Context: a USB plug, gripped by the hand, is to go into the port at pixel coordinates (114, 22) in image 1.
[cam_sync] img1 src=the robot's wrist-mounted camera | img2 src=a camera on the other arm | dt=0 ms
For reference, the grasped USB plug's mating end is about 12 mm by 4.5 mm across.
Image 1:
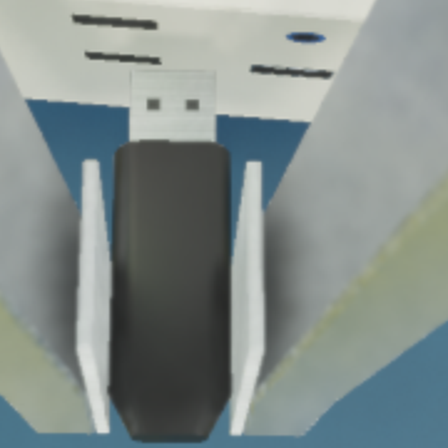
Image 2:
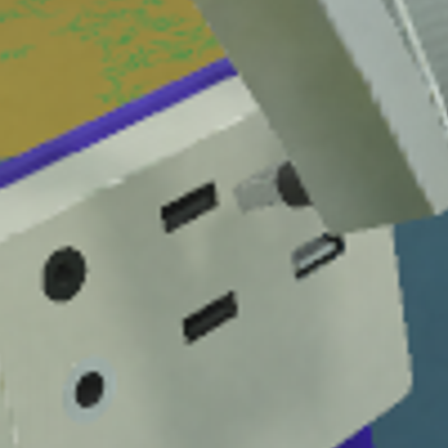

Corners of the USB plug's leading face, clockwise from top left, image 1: (130, 68), (215, 69), (214, 86), (131, 86)
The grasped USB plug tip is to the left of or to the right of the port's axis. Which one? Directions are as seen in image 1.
Right
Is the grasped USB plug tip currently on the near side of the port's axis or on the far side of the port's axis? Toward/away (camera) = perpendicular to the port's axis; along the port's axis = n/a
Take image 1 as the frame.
Near side
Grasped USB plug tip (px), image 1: (173, 77)
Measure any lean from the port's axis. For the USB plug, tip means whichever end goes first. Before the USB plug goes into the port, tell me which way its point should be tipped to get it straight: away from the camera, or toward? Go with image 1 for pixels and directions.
Toward
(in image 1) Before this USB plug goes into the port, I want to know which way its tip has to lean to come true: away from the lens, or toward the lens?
Toward the lens
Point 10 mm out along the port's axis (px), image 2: (231, 218)
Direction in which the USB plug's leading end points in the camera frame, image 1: [0.02, -0.96, 0.29]
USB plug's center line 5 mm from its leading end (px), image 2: (279, 181)
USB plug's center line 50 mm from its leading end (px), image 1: (169, 414)
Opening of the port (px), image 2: (190, 206)
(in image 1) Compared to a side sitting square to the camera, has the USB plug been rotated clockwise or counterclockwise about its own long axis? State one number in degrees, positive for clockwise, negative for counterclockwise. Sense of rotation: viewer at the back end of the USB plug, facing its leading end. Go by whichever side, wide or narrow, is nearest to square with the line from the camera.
0
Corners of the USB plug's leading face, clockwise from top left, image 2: (230, 188), (276, 161), (286, 185), (240, 213)
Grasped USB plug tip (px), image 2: (258, 186)
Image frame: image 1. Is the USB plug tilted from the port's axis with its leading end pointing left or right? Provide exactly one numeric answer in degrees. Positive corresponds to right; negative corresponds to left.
-3
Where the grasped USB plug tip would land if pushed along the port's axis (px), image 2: (227, 178)
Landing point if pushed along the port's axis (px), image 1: (177, 24)
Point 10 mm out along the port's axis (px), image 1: (108, 91)
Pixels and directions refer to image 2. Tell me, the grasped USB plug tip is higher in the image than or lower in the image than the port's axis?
Higher
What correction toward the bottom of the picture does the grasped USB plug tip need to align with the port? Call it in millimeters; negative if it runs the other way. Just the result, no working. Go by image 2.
6.2
